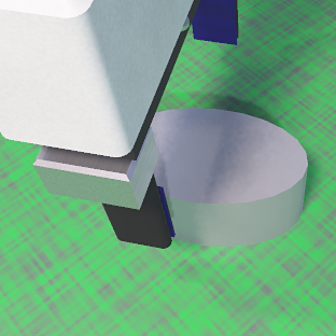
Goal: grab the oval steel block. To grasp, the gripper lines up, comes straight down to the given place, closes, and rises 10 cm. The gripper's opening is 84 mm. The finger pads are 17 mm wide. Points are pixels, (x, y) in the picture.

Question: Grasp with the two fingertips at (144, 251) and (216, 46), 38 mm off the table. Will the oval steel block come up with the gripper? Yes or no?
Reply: No
